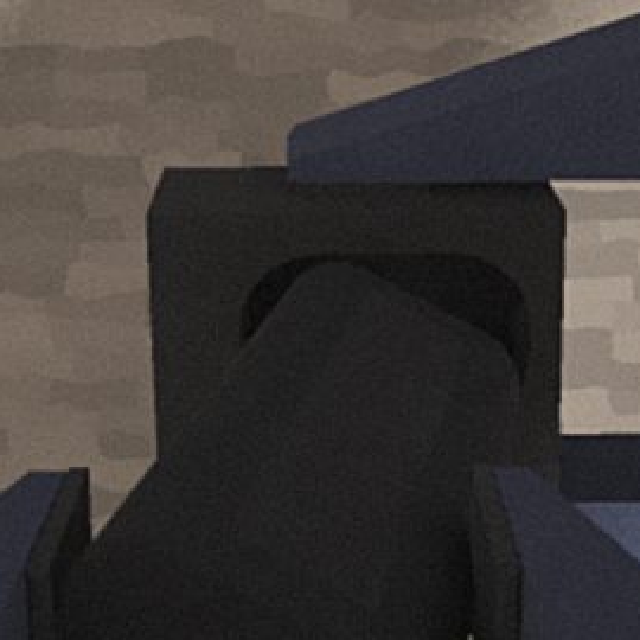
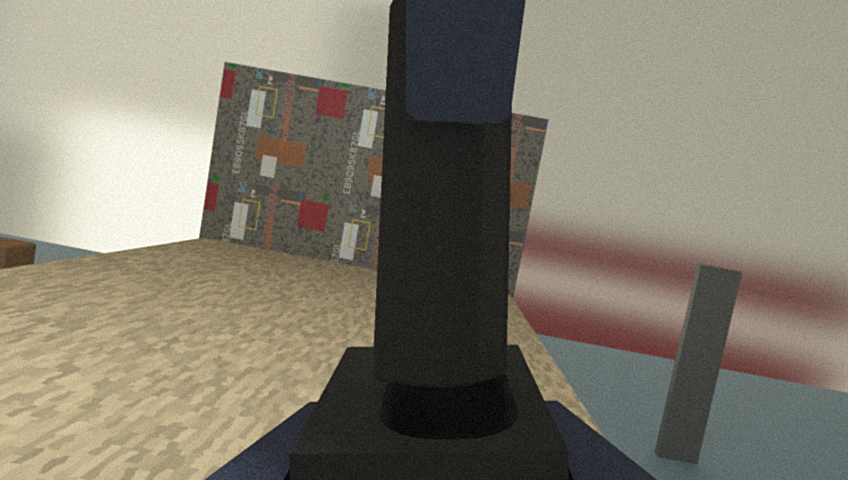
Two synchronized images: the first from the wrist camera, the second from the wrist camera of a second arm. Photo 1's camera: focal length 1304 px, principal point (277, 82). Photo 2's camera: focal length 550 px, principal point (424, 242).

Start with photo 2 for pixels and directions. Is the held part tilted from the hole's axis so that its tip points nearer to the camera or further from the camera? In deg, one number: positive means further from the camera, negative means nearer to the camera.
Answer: -13

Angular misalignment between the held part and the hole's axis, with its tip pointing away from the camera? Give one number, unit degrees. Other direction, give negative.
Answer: -13

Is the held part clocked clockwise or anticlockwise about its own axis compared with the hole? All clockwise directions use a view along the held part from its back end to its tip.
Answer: clockwise

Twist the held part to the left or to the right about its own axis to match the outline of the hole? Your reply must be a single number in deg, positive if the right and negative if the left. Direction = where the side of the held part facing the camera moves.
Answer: 25

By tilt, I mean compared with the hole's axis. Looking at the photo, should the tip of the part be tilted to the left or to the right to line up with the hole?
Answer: To the right.

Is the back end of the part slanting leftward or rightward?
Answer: It slants rightward.

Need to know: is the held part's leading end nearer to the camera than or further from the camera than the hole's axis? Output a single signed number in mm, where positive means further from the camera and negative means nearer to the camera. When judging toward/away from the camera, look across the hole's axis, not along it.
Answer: -0.9

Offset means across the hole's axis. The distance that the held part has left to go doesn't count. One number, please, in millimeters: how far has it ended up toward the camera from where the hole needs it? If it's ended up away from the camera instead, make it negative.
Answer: +0.9 mm

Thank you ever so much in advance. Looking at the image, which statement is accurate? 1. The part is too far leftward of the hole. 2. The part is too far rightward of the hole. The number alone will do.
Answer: 1

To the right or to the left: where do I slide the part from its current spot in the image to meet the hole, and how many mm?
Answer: To the right, 0.7 mm

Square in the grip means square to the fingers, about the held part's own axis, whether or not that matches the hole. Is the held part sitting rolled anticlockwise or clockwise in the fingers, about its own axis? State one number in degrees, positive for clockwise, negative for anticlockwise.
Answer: 25

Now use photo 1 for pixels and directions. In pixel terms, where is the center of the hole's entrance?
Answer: (384, 342)

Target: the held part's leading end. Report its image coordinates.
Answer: (393, 361)

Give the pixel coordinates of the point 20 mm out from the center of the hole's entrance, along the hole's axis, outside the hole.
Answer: (394, 422)

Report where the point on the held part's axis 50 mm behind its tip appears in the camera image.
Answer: (286, 592)

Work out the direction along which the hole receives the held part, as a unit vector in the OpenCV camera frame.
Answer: [0.03, -0.22, 0.97]

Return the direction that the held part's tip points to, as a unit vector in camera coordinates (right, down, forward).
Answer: [0.26, -0.17, 0.95]

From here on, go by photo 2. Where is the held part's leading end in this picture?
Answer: (443, 375)

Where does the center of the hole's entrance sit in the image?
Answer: (447, 393)

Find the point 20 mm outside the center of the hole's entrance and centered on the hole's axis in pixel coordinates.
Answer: (445, 282)

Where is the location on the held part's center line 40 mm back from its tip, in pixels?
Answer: (450, 153)

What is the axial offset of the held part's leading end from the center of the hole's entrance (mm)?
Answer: 3.5 mm

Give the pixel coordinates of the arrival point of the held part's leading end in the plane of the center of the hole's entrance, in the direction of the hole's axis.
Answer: (443, 395)

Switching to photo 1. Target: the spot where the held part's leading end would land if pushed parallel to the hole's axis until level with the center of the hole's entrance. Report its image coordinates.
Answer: (392, 348)

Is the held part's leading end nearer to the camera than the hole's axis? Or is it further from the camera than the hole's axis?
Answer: further

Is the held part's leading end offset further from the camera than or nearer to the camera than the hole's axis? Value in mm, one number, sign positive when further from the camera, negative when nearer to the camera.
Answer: 0.8

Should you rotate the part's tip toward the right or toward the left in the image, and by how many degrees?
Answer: Toward the left, 13°

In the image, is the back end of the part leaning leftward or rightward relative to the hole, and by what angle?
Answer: Leftward, 13°
